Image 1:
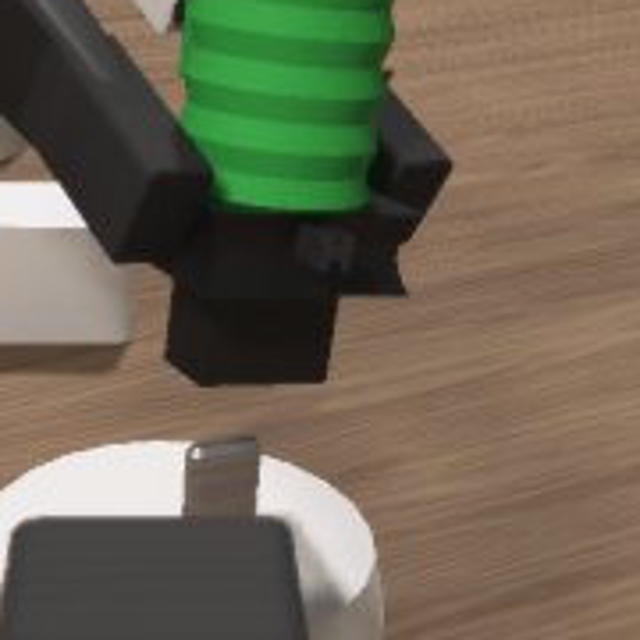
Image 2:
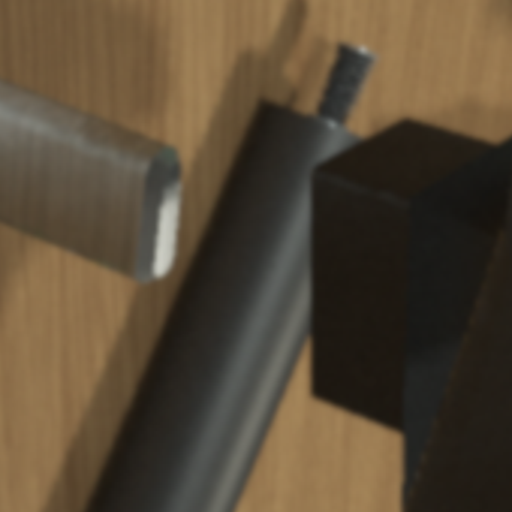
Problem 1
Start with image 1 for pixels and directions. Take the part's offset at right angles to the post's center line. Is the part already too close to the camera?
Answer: Yes

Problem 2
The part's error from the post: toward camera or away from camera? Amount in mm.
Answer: Toward camera, 4.5 mm.

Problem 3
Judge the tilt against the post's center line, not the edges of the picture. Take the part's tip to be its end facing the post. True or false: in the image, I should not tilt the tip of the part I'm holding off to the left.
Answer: True

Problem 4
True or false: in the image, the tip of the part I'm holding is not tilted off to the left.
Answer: False

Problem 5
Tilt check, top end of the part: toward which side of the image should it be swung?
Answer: Left

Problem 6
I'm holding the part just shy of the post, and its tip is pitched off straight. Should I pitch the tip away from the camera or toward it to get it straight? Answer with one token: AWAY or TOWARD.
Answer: AWAY

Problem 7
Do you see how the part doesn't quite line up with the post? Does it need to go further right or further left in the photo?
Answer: It needs to go further left.
